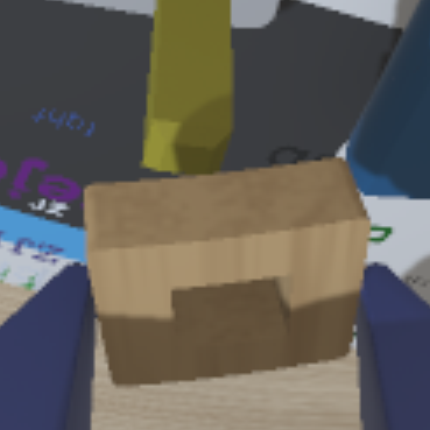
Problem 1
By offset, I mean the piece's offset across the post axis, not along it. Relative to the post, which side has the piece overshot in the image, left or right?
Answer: Right
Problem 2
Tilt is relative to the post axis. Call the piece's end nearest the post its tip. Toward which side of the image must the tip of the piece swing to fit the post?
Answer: Right
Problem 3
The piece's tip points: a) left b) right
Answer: a
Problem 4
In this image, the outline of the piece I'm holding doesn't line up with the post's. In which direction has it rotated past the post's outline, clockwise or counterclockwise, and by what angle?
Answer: Counterclockwise, 11.2°.
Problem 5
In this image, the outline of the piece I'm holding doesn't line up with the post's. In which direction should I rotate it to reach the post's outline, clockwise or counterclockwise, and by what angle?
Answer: Clockwise, 11.2°.
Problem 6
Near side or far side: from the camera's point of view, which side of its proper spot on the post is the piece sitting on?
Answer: Far side
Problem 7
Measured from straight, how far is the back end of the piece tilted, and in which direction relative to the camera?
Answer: 7.5°, toward the camera
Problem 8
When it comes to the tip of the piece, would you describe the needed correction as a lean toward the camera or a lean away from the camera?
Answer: Toward
